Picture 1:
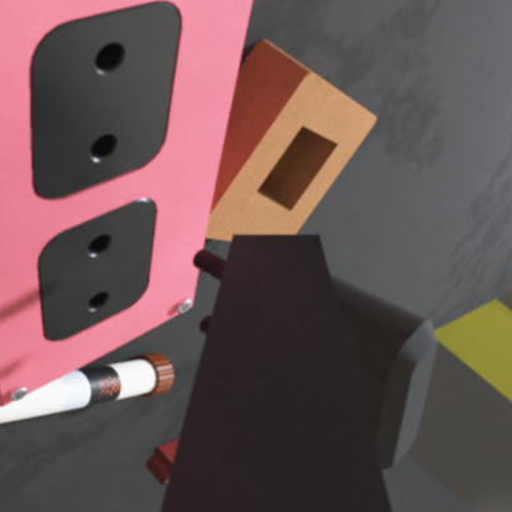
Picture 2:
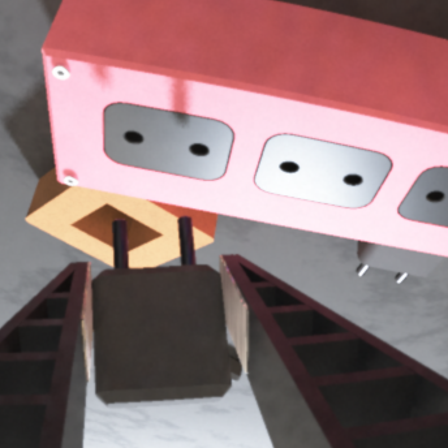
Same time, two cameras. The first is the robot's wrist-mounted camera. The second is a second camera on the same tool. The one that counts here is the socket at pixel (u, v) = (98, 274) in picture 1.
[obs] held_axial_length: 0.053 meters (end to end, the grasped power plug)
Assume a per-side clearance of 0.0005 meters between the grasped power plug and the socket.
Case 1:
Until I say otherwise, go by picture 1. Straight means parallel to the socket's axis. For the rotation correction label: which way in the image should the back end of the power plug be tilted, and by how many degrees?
Left, 12.0°
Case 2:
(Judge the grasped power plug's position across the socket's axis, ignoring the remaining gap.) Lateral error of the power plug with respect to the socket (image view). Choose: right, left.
Right
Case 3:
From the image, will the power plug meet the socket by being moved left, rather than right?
Yes
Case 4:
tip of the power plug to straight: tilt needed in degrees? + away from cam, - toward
-10.4°
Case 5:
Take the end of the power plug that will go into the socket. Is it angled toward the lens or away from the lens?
Away from the lens
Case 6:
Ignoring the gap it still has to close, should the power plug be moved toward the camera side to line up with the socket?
Yes
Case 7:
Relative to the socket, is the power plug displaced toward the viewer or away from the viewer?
Away from the viewer
